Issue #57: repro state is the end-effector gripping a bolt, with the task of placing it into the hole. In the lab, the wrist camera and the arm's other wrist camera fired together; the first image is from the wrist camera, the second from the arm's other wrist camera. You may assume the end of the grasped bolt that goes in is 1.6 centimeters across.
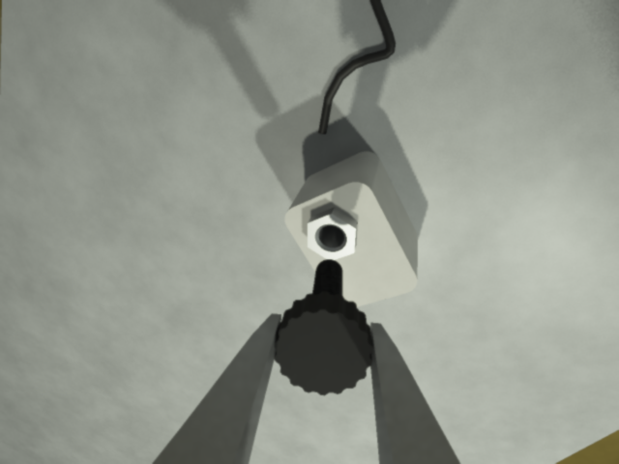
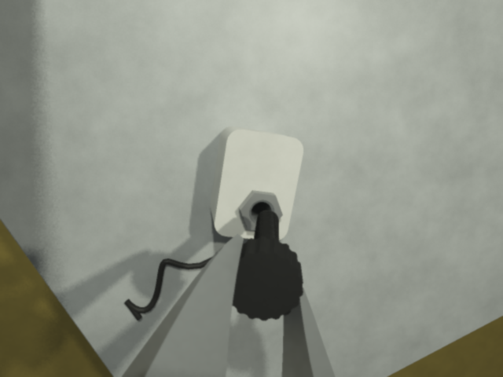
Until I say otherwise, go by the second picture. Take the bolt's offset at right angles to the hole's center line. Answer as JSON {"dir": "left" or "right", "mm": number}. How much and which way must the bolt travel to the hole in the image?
{"dir": "right", "mm": 3}
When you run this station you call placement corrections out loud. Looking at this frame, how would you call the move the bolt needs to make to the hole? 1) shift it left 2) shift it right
2
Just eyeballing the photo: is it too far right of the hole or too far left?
It's too far left.
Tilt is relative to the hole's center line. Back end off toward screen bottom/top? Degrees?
Toward screen bottom, 4.5°
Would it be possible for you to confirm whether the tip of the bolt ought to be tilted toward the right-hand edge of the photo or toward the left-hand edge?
It ought to be tilted toward the left-hand edge.
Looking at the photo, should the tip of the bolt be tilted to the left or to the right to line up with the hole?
To the left.
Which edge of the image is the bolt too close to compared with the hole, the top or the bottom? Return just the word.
top
